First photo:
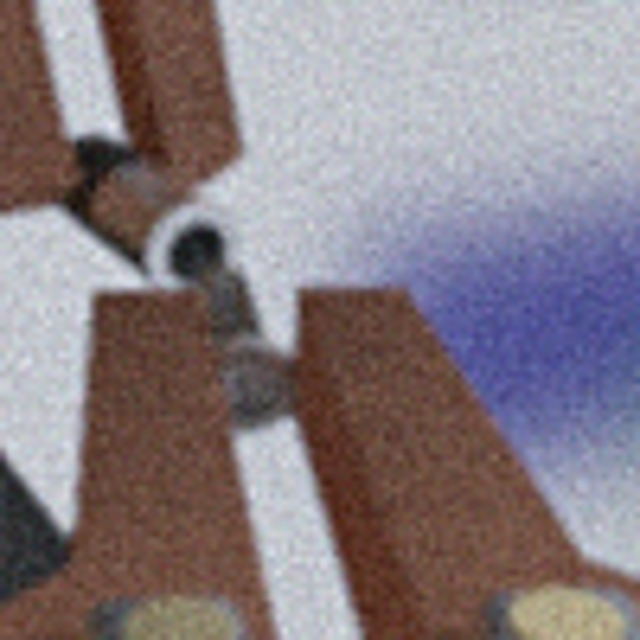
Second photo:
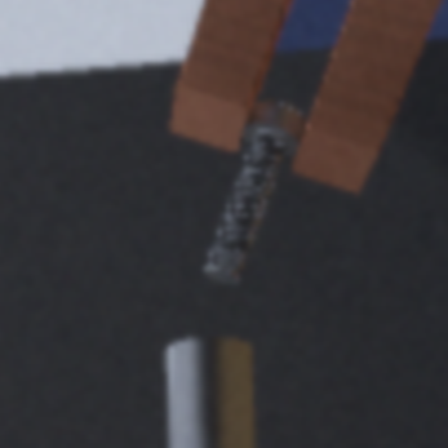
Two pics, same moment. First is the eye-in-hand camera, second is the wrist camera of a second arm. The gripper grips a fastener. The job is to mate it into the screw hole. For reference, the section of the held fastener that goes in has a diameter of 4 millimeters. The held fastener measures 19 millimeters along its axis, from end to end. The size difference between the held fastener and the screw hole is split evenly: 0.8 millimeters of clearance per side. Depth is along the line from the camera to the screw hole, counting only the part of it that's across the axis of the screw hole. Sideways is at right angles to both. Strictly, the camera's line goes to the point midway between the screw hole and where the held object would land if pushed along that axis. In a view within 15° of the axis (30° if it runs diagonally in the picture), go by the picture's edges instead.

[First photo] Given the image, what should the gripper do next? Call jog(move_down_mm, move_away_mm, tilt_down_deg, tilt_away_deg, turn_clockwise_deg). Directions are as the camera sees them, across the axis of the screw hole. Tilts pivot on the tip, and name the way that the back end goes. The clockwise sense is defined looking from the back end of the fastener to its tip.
jog(-0.8, 1.0, -14, 15, 0)
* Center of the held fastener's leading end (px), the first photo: (224, 286)
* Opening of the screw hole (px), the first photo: (196, 253)
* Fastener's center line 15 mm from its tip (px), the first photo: (246, 369)
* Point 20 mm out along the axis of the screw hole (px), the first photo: (318, 340)
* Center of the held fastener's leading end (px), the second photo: (220, 275)
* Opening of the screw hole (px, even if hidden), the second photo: (209, 350)
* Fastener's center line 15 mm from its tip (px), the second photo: (267, 148)
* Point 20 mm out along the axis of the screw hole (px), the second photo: (205, 164)
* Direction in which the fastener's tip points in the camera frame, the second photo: [-0.35, 0.91, -0.21]
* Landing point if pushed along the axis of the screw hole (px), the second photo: (222, 349)
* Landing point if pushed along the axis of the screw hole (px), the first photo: (181, 255)
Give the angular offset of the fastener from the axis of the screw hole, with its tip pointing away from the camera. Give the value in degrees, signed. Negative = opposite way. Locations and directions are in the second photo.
-3.5
